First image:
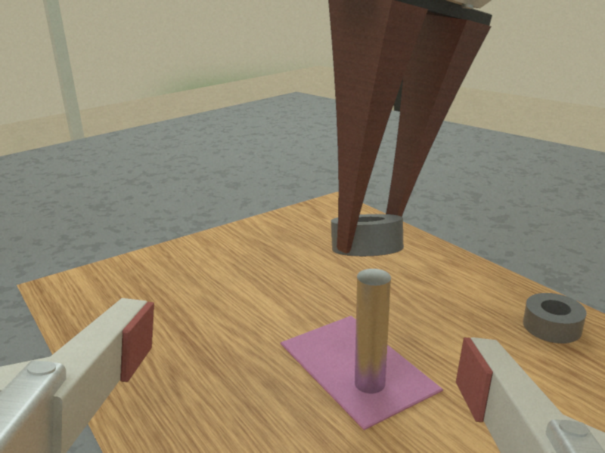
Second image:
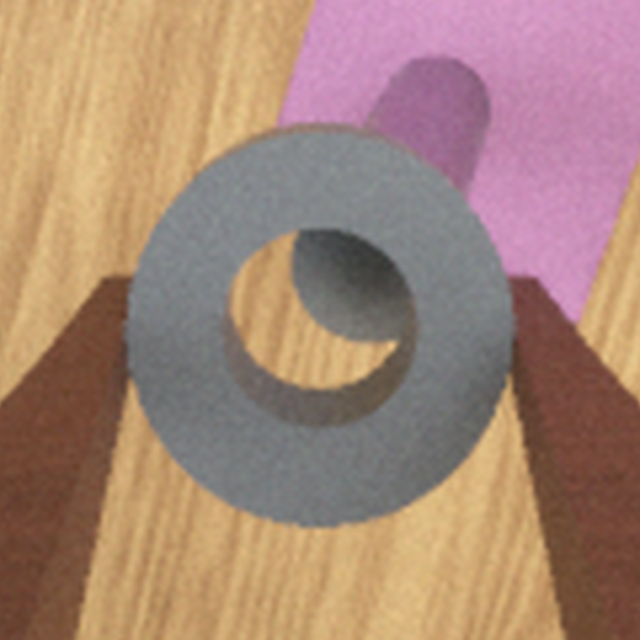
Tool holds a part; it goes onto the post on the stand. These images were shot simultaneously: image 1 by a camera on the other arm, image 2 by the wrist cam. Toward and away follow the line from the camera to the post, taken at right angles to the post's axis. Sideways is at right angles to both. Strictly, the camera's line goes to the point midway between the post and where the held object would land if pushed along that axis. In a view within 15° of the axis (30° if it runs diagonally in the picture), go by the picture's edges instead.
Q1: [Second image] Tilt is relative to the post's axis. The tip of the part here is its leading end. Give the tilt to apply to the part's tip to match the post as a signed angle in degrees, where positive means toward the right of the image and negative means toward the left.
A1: +5°

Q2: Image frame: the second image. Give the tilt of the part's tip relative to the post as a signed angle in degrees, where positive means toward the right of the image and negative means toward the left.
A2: -5°

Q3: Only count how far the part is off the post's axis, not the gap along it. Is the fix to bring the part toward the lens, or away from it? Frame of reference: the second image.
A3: Away from the lens, 1.8 mm.

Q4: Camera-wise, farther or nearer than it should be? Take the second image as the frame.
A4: Nearer

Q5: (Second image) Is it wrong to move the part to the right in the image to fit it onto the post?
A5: No

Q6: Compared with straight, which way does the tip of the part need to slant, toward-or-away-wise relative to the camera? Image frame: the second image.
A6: Toward the camera

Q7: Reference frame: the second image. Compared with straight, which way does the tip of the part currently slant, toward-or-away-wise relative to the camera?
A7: Away from the camera

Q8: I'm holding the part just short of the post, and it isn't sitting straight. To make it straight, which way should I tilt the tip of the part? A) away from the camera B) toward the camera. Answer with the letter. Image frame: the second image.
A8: B
